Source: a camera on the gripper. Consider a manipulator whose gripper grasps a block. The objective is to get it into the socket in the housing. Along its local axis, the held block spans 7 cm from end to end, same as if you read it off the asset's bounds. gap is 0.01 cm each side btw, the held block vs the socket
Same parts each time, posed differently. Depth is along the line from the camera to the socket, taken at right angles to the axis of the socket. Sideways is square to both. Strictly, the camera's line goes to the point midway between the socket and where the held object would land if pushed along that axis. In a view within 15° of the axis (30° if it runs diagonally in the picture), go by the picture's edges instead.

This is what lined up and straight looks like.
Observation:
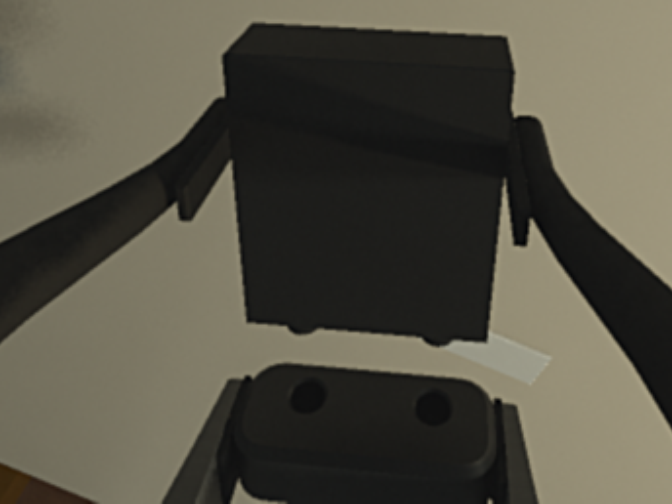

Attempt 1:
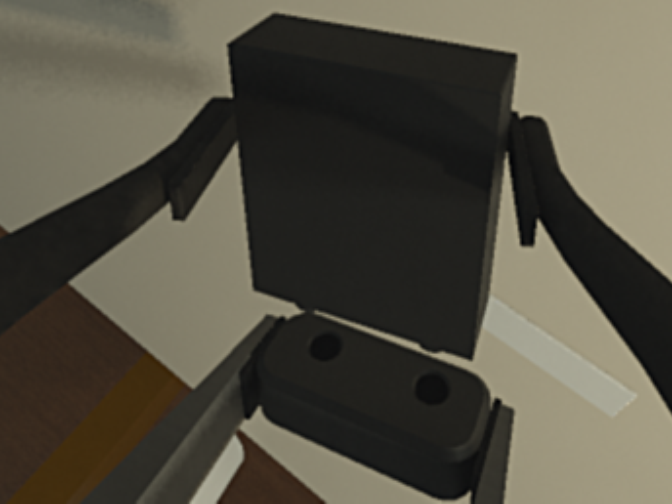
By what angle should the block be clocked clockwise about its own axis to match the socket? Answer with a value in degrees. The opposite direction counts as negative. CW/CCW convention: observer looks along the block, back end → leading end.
3.4

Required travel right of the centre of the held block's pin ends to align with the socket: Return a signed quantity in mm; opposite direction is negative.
1.6
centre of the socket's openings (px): (376, 365)
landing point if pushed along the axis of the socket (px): (370, 393)

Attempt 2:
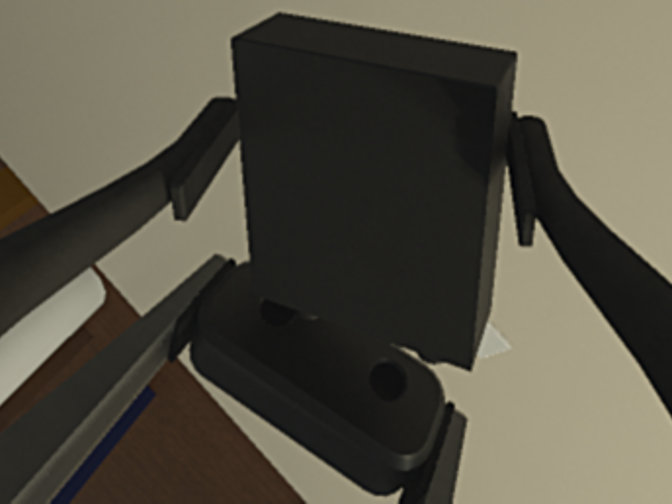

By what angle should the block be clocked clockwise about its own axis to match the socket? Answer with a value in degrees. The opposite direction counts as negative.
-0.3

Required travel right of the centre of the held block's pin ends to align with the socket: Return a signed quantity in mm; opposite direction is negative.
-6.1
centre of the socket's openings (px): (332, 342)
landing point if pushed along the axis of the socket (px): (357, 351)

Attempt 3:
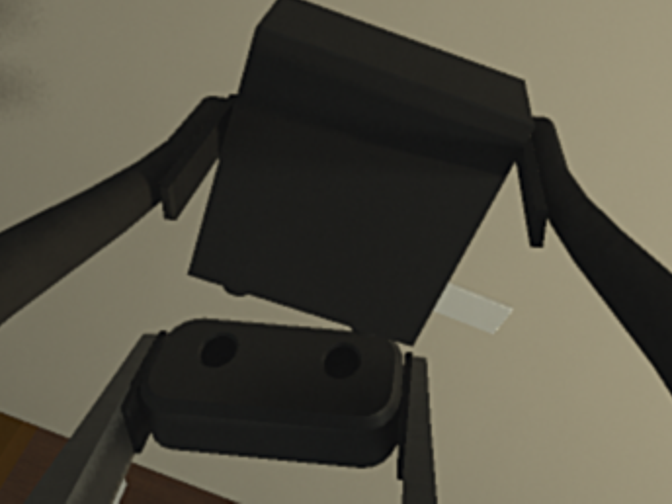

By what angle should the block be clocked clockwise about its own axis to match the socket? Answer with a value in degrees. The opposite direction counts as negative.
0.0

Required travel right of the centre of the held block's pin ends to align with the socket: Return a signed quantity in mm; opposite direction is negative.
-6.1
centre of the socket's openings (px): (279, 354)
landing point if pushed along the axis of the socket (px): (305, 351)

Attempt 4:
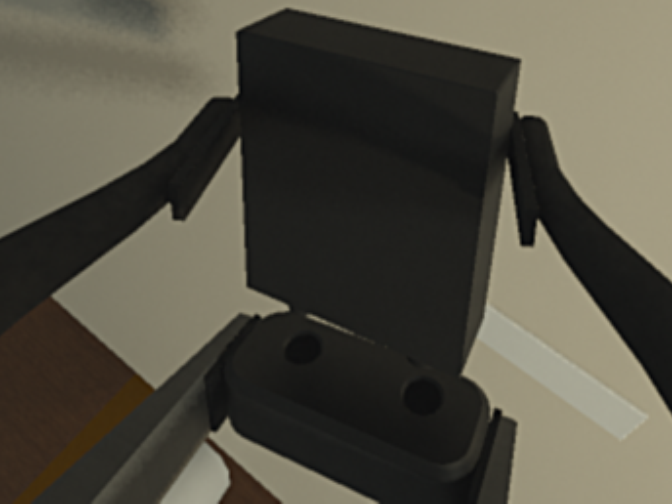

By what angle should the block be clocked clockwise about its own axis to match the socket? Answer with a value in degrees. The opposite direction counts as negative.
-1.3

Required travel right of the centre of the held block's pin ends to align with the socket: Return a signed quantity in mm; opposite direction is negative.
-0.3
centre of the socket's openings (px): (360, 369)
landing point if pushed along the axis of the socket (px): (361, 361)

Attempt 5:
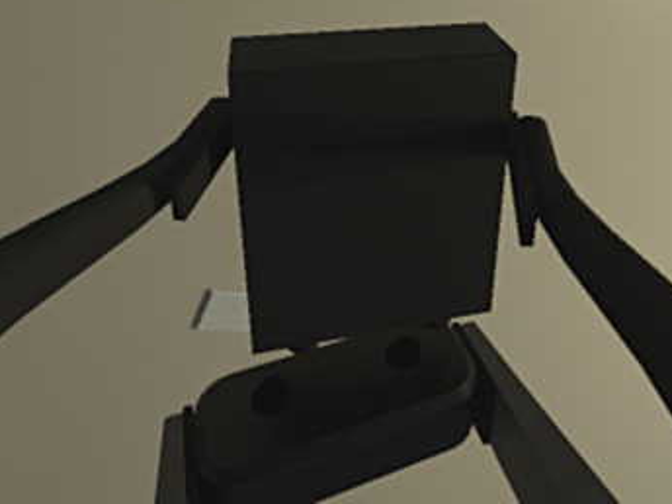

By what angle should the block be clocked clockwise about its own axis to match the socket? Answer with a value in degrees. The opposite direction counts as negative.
-7.8

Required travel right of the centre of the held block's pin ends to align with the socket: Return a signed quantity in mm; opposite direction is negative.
-6.9
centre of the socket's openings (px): (339, 372)
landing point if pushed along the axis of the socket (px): (370, 351)

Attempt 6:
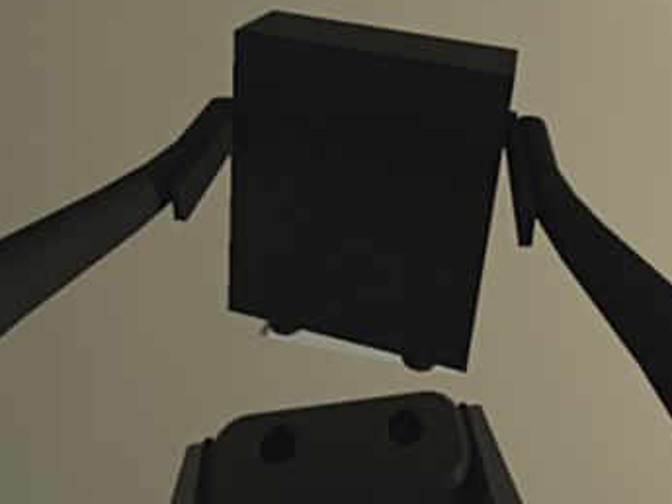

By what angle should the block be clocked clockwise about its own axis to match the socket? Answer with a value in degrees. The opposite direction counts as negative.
-22.0

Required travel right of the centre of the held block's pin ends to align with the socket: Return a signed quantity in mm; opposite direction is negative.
-2.5
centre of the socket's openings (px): (342, 434)
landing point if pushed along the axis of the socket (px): (352, 438)

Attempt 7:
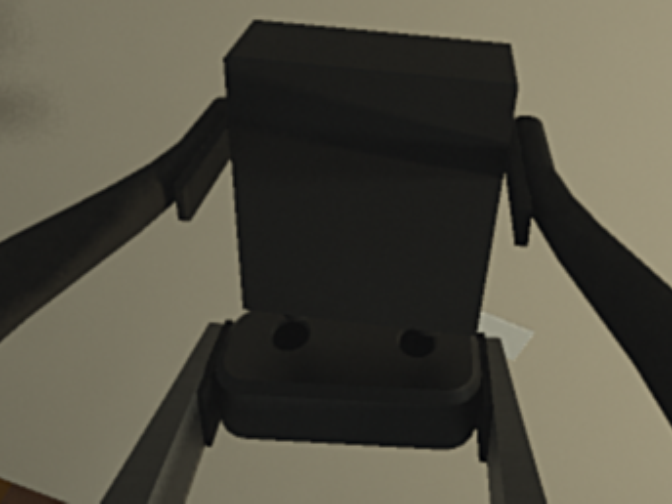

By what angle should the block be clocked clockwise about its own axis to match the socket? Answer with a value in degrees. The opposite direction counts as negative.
-2.2

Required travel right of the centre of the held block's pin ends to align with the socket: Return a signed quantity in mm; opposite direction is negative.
-2.3
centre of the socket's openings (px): (353, 336)
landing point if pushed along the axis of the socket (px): (363, 340)
